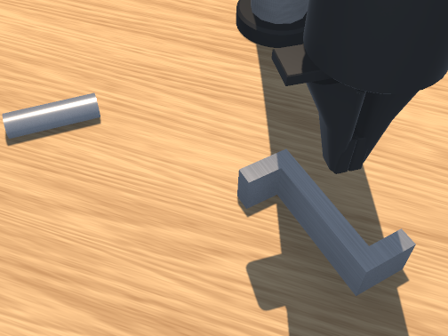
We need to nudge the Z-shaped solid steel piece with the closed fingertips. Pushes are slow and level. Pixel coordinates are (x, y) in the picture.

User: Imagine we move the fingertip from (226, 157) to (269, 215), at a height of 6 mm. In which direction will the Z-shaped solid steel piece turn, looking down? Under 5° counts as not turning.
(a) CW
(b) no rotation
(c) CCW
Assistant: c

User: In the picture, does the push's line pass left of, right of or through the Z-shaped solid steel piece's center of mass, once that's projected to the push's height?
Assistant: Left of it

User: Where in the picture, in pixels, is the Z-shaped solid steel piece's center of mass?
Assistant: (319, 218)

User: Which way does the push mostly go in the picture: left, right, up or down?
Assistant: down
